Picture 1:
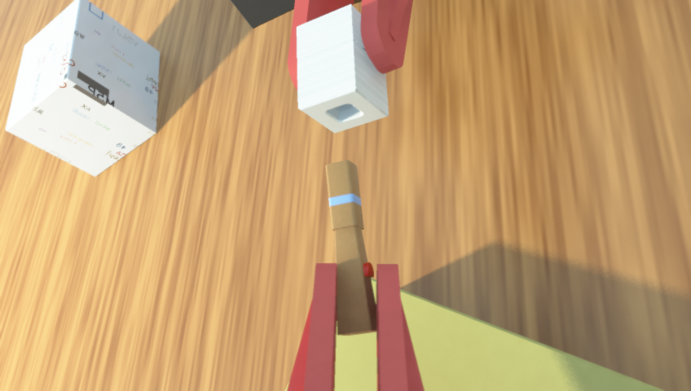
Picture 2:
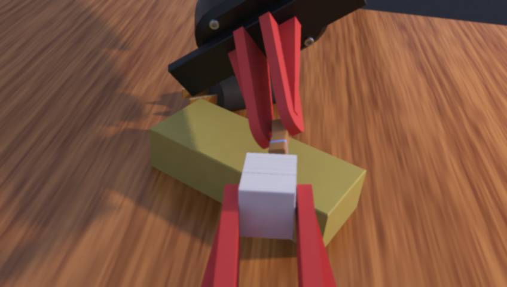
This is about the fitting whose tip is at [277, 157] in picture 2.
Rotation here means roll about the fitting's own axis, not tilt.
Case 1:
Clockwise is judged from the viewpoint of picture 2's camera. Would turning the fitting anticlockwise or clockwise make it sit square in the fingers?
Anticlockwise
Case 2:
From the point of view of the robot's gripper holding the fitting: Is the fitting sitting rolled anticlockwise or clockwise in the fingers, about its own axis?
Anticlockwise
